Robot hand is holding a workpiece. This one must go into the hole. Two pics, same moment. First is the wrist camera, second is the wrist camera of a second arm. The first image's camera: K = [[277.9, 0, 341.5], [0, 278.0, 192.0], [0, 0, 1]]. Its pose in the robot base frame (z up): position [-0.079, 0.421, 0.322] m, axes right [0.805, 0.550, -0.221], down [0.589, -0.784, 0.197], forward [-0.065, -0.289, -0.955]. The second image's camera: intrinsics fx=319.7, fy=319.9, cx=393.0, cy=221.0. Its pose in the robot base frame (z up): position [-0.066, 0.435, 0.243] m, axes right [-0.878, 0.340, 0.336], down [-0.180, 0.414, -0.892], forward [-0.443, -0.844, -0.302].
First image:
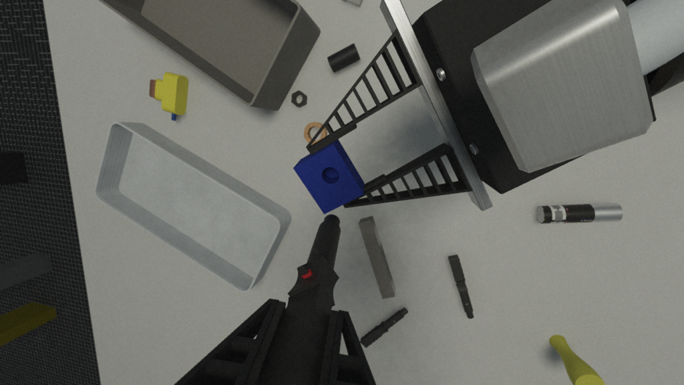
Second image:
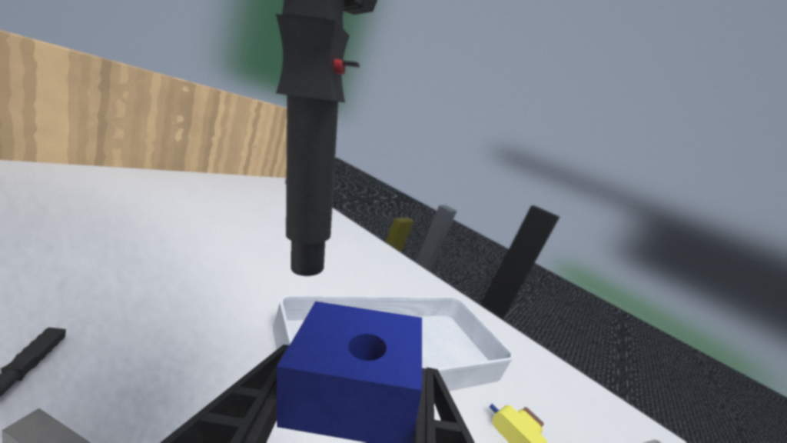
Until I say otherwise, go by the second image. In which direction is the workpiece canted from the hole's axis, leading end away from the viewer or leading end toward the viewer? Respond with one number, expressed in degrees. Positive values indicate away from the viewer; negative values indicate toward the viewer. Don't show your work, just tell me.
0
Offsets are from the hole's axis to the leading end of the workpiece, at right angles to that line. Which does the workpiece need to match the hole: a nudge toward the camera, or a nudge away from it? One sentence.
It needs a nudge toward the camera.
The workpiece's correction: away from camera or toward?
Toward the camera.
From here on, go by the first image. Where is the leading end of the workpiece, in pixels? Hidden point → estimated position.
(331, 221)
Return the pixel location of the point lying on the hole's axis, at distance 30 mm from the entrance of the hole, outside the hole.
(320, 201)
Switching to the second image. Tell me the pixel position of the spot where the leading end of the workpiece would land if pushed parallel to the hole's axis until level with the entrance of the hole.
(306, 315)
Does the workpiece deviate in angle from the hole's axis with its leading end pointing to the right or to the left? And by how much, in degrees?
0°
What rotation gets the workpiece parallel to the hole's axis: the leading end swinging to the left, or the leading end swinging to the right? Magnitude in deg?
0°
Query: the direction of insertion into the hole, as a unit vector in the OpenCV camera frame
[-0.12, 0.94, 0.32]
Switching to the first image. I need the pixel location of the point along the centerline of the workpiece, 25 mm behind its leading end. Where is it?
(323, 252)
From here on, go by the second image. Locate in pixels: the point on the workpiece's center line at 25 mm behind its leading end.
(311, 158)
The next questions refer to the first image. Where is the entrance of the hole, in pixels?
(330, 175)
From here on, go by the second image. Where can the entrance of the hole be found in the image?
(367, 346)
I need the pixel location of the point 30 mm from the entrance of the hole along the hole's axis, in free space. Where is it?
(381, 215)
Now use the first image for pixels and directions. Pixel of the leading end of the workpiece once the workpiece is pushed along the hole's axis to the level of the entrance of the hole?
(335, 209)
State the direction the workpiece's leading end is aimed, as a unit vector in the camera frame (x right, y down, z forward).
[0.09, -0.38, 0.92]
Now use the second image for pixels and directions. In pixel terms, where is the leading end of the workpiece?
(307, 268)
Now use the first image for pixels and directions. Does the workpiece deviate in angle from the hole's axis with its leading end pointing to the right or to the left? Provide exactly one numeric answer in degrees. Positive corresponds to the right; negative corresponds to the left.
0
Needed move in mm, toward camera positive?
16.4 mm
